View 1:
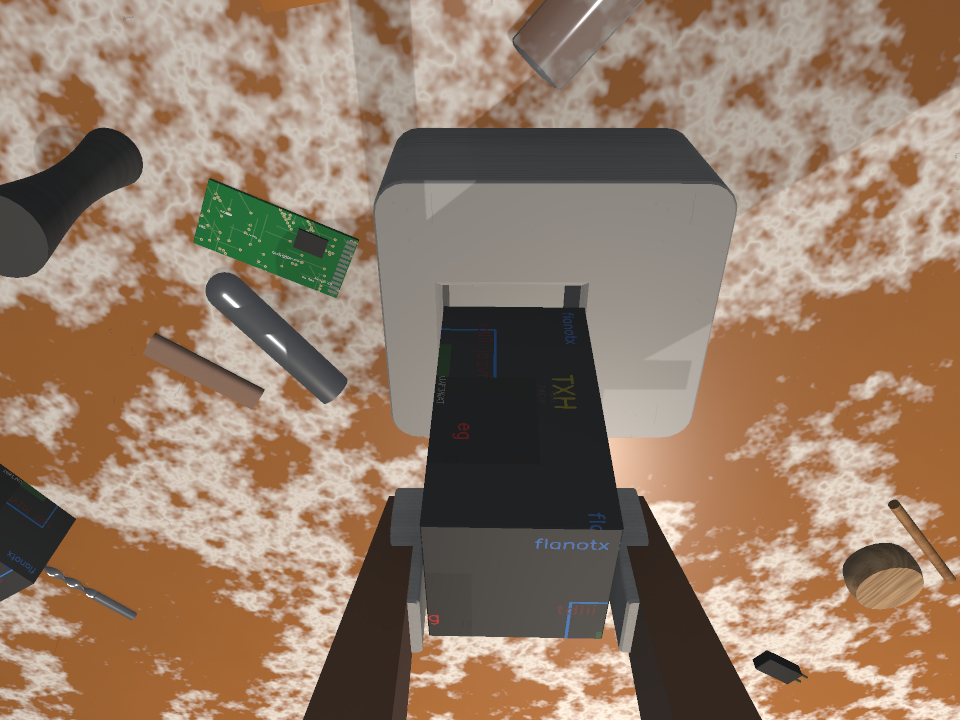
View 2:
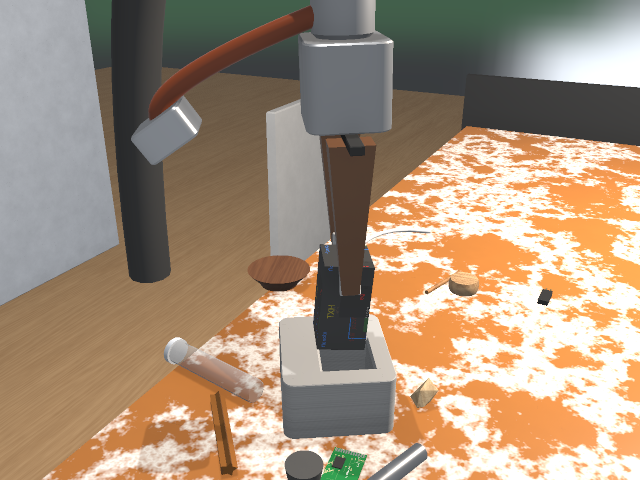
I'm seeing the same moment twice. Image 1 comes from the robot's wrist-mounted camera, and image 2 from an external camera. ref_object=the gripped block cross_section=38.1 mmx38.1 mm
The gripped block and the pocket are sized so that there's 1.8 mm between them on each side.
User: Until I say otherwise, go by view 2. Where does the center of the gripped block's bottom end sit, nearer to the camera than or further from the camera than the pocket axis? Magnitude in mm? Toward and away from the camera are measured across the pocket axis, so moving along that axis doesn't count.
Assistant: nearer, 0.9 mm

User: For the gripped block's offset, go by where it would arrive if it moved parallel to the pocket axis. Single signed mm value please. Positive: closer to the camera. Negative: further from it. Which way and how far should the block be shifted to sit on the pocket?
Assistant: -0.9

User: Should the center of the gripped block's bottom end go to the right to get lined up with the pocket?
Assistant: yes

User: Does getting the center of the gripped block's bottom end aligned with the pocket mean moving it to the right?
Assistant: yes

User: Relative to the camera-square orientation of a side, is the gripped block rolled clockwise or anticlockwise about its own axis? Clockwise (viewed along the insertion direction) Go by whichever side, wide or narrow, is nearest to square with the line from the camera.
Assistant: anticlockwise

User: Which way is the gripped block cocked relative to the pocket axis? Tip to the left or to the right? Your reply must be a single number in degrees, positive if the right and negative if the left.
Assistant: -4.3

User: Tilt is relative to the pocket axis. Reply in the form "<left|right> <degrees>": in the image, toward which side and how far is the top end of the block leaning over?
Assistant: right 4.3

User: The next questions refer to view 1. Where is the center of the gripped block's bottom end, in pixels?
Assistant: (512, 361)

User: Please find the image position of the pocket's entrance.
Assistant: (510, 347)

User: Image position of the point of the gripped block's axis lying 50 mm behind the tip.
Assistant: (515, 495)

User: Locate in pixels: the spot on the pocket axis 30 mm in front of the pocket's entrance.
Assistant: (513, 405)

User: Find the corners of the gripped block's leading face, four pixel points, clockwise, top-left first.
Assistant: (443, 305), (584, 307), (573, 411), (448, 409)

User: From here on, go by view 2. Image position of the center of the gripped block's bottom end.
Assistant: (337, 336)

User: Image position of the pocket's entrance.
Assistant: (345, 353)

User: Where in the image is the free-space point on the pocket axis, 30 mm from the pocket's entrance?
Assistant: (345, 322)

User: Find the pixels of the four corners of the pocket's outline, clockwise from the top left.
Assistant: (318, 341), (365, 338), (374, 367), (322, 370)

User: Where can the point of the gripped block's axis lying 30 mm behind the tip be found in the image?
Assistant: (341, 305)

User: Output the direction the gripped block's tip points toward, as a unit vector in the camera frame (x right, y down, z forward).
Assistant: [-0.08, 0.90, 0.42]

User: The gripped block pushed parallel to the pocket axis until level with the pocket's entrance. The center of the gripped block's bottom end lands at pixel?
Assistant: (337, 354)

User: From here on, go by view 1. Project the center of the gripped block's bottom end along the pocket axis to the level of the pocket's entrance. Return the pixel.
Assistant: (510, 330)

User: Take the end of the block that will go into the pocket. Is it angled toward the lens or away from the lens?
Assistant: Toward the lens

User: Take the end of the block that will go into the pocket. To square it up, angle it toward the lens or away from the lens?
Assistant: Away from the lens
